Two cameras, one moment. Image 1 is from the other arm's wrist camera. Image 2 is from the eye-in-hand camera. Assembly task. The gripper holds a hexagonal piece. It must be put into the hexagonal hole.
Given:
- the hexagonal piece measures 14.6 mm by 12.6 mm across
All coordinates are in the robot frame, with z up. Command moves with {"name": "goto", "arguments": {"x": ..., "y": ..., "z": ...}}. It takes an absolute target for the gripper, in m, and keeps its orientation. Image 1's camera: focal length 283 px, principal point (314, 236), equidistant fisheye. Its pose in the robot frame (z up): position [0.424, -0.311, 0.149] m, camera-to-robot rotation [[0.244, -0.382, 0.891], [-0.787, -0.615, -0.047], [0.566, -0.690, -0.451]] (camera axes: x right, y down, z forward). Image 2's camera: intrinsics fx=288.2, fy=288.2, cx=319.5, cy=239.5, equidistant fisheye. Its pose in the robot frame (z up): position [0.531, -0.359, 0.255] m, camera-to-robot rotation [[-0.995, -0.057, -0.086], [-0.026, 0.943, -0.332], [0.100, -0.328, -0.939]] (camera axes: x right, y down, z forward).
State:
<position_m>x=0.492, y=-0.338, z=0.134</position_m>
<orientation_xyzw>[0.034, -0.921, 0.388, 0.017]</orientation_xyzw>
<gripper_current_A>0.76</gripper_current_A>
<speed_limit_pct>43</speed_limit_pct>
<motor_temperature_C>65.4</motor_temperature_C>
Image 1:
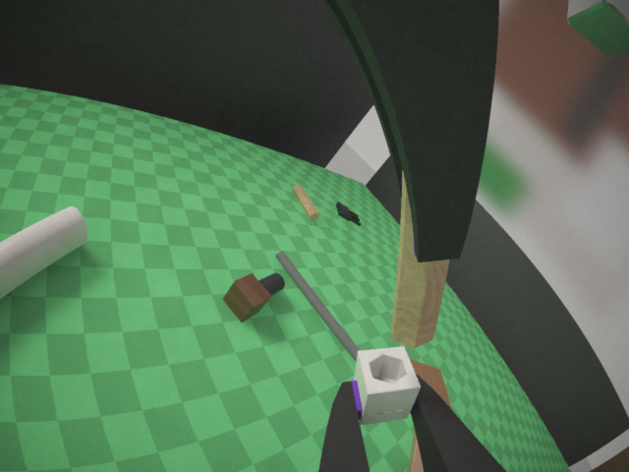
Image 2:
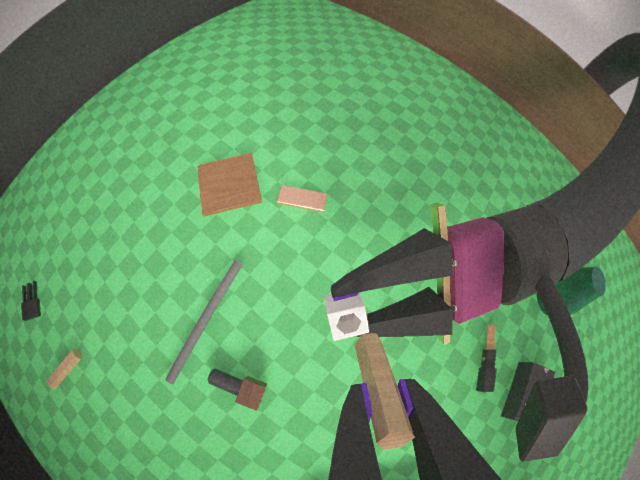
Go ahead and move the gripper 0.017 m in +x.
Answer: {"name": "goto", "arguments": {"x": 0.509, "y": -0.338, "z": 0.134}}
